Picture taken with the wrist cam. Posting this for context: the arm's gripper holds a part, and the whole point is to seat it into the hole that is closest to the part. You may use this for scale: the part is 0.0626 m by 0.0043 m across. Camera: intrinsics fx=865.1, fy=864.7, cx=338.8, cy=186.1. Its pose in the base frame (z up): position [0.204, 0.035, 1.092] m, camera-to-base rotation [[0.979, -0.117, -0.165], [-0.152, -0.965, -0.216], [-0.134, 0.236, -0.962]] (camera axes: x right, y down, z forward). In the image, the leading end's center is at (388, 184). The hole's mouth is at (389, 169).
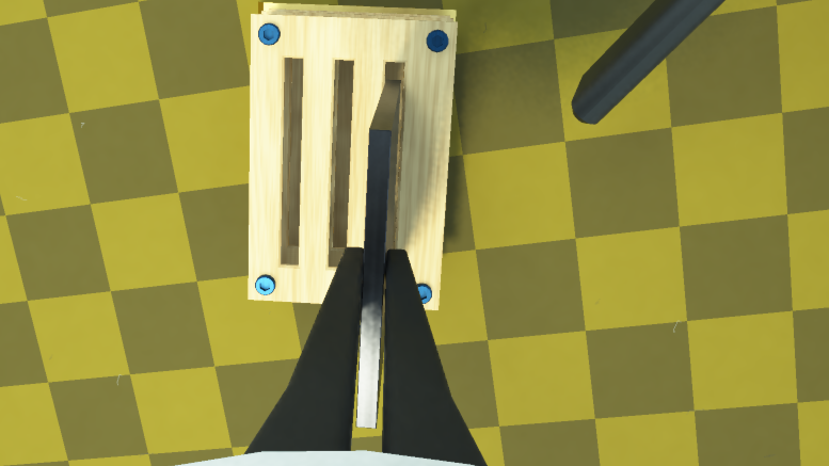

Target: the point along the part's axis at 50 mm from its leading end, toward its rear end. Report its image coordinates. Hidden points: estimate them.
(381, 231)
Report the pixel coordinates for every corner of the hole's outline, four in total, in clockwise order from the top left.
(385, 61), (404, 62), (393, 271), (375, 270)
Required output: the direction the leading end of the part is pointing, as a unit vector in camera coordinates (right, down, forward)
[0.09, -0.23, 0.97]
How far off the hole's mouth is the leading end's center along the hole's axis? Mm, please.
Unclear when looking along the axis: about 0 to 5 mm. A look from the side would settle it.
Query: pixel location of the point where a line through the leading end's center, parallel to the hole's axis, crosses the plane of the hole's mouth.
(388, 183)
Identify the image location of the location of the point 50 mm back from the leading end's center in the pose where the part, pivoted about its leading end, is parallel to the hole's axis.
(386, 234)
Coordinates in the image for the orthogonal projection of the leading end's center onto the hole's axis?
(389, 171)
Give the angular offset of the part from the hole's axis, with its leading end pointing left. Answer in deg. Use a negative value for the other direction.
-1
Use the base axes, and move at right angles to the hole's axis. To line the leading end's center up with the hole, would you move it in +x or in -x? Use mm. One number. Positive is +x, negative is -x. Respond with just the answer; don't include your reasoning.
1.0
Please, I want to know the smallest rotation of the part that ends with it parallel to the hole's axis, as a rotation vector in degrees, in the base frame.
[1, 1, 0]
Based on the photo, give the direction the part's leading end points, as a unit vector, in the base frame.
[-0.05, 0.00, -1.00]
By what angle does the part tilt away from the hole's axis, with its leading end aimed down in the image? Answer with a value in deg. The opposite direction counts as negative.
1
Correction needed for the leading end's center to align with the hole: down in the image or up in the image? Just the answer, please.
up
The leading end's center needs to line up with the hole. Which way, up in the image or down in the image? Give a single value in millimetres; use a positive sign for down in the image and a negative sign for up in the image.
-4.3
